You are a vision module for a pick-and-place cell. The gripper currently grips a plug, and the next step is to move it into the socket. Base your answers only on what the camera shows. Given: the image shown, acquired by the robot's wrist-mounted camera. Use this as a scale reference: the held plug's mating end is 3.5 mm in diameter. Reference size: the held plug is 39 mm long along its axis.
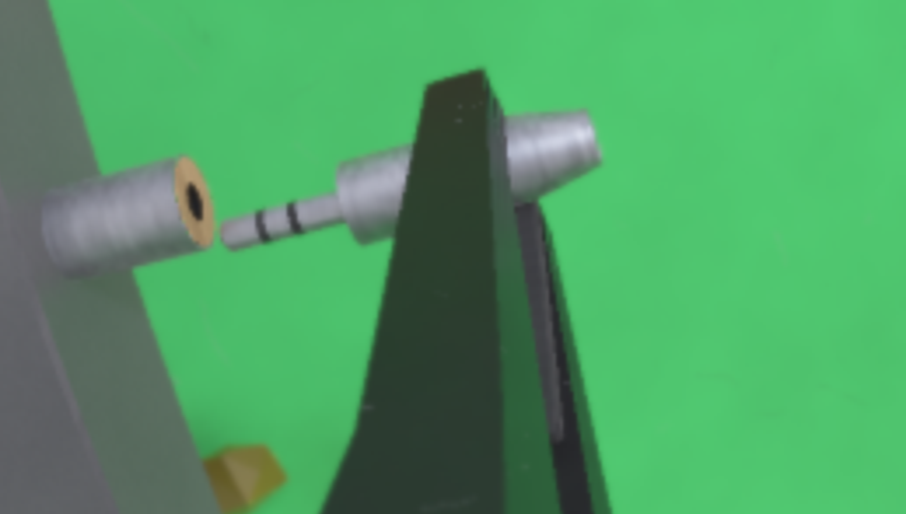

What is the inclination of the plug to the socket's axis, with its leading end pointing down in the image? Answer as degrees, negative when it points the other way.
0

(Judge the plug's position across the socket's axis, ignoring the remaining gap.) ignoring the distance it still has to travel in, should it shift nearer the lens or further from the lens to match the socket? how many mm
nearer the lens, 3 mm

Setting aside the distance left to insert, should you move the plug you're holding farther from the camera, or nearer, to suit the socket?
Nearer

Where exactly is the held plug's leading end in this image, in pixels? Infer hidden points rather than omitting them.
[223, 236]

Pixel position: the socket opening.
[194, 202]

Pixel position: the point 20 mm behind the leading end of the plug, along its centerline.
[409, 188]

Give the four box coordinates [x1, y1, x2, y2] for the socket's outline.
[185, 182, 203, 221]

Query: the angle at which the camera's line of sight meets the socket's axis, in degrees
69

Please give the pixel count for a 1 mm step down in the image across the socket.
10.0

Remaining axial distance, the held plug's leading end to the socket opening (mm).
1 mm

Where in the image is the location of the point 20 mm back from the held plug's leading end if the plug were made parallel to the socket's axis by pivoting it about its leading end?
[409, 188]

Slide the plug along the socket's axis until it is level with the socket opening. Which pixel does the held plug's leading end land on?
[214, 238]
